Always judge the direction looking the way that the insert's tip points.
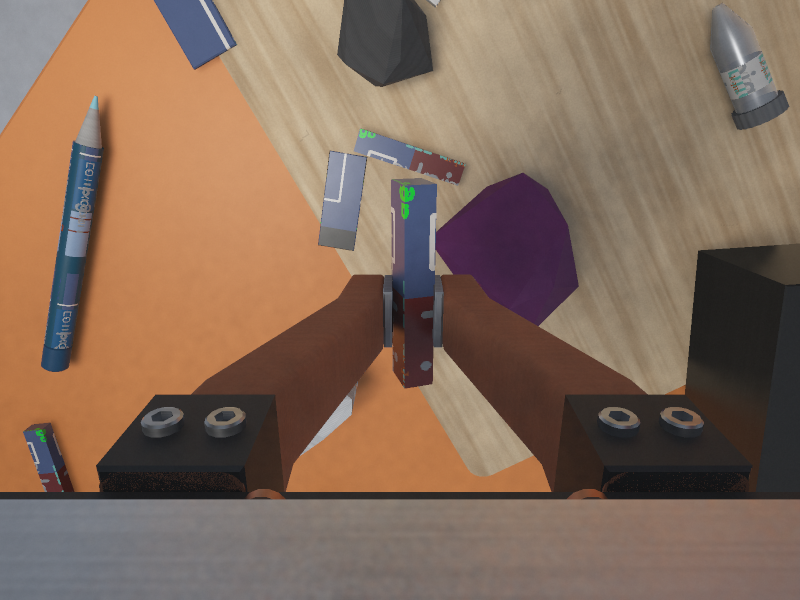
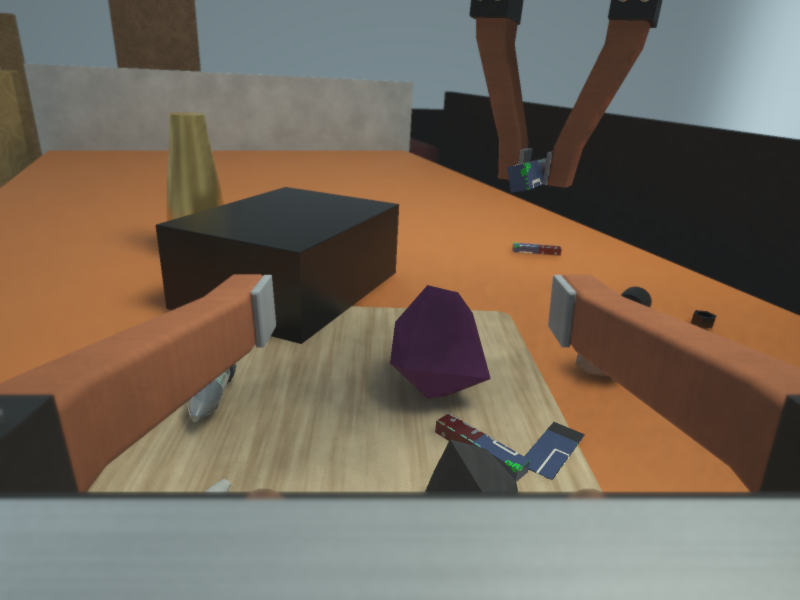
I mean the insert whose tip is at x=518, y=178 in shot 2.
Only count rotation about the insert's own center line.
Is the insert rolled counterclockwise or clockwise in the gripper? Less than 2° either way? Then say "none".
clockwise
